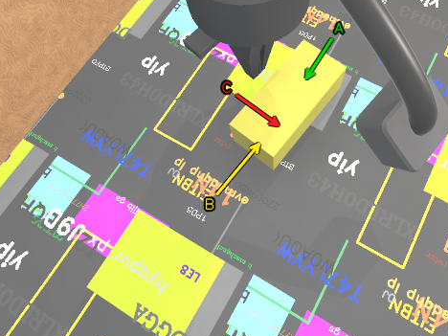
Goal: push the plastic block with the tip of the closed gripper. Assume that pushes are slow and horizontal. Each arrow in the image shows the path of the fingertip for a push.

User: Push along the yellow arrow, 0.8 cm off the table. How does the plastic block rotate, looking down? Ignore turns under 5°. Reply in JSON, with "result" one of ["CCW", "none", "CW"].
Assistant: {"result": "none"}
